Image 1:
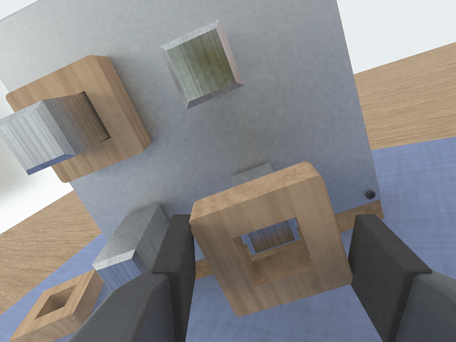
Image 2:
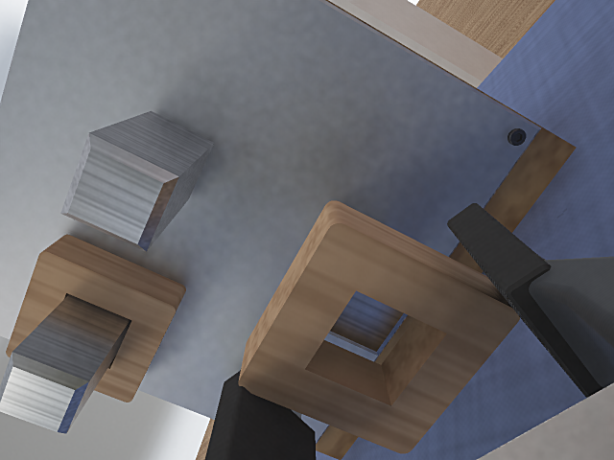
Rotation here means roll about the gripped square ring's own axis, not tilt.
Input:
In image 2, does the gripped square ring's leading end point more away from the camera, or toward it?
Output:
Away
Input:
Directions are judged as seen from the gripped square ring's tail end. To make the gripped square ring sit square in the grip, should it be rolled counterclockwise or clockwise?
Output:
Clockwise
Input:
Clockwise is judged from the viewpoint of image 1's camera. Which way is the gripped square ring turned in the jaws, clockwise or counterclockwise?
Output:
Counterclockwise
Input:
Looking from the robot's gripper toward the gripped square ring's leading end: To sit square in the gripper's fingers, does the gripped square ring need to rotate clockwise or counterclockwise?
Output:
Clockwise
